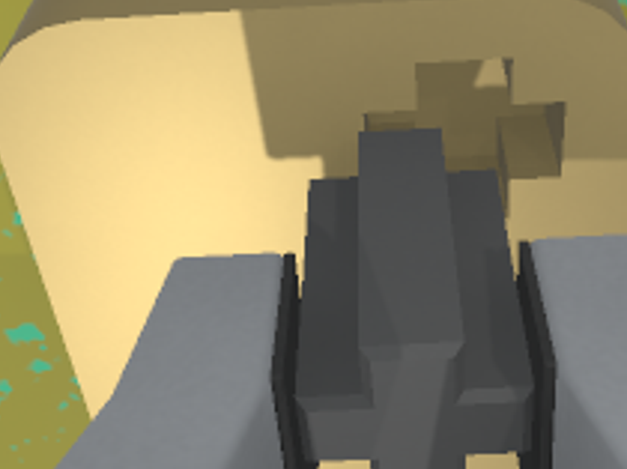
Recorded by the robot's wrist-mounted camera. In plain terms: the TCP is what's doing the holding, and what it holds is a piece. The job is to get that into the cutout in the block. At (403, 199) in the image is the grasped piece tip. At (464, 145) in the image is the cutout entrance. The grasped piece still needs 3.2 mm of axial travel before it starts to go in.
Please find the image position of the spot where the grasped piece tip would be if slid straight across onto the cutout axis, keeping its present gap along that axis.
(467, 164)
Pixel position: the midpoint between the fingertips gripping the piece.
(411, 350)
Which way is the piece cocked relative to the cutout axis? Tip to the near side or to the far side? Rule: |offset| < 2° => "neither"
neither
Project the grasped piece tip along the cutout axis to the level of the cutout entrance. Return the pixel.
(402, 181)
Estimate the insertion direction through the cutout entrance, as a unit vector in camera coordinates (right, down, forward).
[-0.01, -0.61, 0.80]
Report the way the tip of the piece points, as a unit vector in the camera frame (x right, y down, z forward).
[-0.01, -0.61, 0.79]
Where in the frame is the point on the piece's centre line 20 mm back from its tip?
(411, 340)
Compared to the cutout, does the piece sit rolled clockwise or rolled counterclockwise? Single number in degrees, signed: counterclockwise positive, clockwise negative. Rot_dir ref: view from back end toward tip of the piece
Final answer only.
0
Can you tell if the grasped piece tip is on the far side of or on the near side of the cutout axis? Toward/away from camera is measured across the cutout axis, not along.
Far side
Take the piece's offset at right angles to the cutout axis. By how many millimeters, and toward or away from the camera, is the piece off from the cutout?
3.9 mm away from the camera.
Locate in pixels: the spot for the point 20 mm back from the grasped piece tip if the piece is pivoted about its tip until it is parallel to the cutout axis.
(411, 339)
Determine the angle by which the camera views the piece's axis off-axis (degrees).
39
